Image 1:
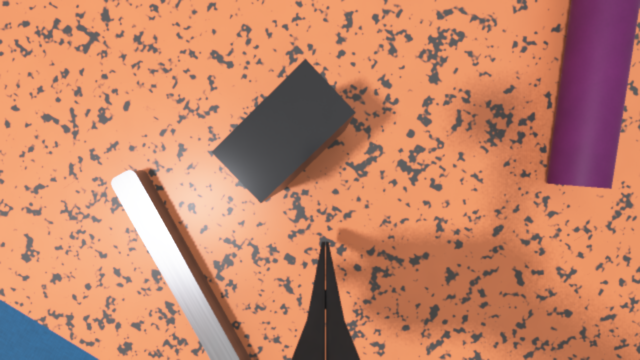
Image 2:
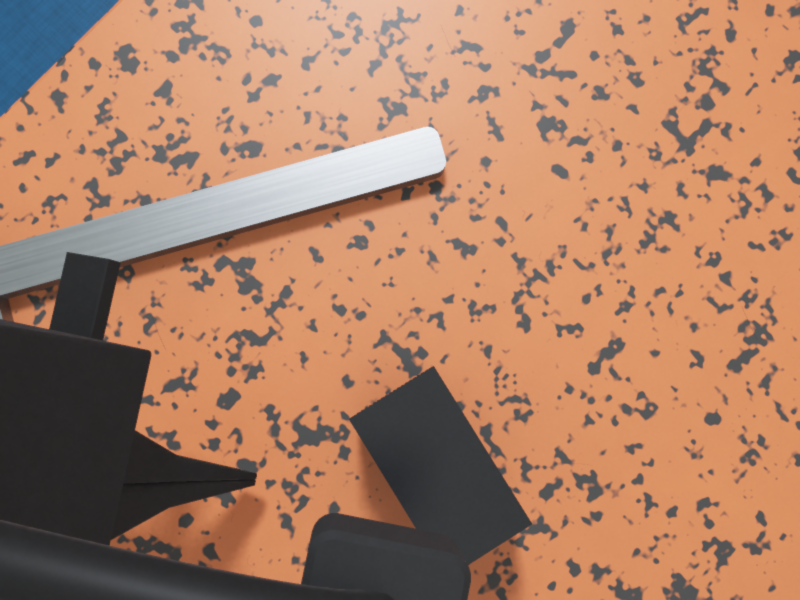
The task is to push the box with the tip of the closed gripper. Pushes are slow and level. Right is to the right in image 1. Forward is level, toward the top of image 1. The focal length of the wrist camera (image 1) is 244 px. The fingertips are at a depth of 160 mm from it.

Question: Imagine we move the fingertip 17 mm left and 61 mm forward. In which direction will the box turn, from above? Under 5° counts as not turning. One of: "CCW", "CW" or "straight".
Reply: straight
